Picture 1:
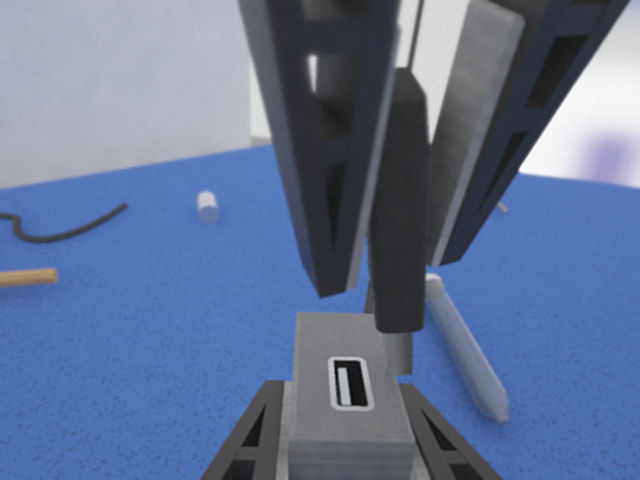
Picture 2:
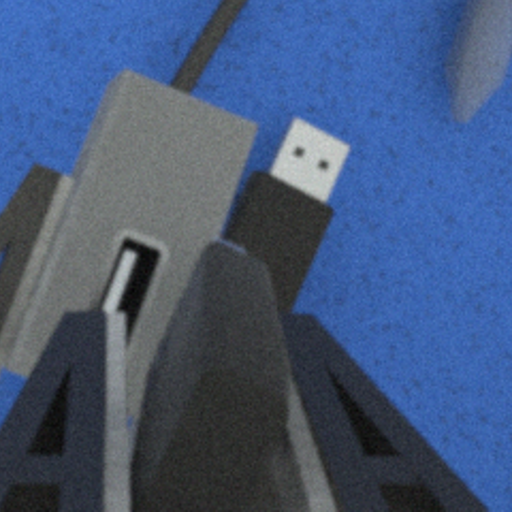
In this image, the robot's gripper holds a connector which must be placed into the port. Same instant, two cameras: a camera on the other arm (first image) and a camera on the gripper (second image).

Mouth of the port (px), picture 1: (349, 381)
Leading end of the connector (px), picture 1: (395, 348)
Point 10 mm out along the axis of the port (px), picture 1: (353, 330)
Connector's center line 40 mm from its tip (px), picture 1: (391, 130)
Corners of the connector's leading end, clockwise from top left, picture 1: (379, 325), (403, 323), (413, 375), (386, 377)
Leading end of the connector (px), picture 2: (207, 289)
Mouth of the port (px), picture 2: (124, 294)
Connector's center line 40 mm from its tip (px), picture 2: (206, 443)
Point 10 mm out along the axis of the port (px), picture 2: (139, 303)
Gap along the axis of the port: 4.2 mm
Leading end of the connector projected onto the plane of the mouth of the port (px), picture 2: (199, 286)
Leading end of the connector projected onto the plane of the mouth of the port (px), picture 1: (392, 368)

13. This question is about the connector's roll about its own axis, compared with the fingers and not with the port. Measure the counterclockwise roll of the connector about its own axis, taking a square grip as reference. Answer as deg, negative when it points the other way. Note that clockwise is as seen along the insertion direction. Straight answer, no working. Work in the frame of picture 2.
-23

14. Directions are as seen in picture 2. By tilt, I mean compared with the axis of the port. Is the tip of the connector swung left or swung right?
It's swung right.

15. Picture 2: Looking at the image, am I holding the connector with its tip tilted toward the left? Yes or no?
No

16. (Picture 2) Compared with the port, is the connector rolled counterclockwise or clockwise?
Clockwise

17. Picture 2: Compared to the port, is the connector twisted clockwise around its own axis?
Yes

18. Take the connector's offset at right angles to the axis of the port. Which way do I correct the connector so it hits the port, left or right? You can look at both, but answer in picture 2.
left

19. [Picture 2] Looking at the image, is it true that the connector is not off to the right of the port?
No

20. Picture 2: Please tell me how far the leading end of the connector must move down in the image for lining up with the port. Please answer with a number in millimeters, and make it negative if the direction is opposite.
0.8

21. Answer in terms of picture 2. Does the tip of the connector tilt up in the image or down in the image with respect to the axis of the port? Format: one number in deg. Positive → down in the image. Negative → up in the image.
-10

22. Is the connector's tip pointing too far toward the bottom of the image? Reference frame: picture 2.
No
